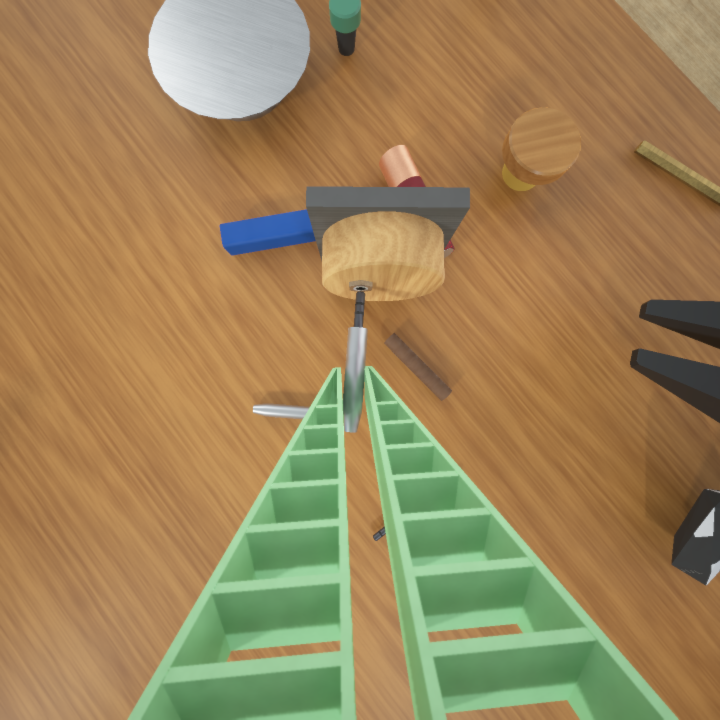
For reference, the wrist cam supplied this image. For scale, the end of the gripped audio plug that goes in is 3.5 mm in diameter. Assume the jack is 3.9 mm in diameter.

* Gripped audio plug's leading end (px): (360, 292)
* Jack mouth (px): (360, 288)
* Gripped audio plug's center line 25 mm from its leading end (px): (355, 358)
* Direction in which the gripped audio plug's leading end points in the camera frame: [0.07, -0.99, 0.08]
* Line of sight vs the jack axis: 73°
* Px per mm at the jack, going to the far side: 0.8
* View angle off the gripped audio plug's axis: 74°
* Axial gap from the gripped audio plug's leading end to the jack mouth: 1.2 mm
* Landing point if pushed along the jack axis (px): (360, 289)
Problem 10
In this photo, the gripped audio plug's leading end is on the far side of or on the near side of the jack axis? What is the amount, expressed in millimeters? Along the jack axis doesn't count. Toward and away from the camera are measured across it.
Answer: Far side, 0.6 mm
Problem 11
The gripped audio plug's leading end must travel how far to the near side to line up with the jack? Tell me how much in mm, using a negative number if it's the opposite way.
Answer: 0.6
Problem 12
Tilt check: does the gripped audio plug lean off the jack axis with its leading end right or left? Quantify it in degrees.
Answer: Right, 4°
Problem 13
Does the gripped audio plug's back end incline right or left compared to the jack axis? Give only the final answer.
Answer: Left
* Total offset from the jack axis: 0.6 mm
